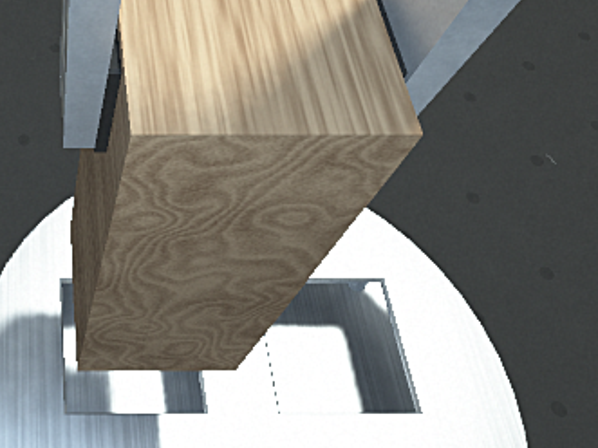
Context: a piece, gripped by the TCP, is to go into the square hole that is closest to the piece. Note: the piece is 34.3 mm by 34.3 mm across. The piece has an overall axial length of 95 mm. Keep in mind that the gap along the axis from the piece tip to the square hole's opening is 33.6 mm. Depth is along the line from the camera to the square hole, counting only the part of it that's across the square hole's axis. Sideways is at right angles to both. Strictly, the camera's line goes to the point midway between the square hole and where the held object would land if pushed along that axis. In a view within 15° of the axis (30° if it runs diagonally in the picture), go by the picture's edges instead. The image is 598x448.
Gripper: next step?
It's lined up and straight, so push it straight in.
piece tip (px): (148, 295)
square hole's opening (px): (130, 342)
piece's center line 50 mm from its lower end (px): (188, 189)
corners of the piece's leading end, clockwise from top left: (70, 226), (212, 226), (235, 371), (76, 371)
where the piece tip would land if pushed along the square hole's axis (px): (130, 342)
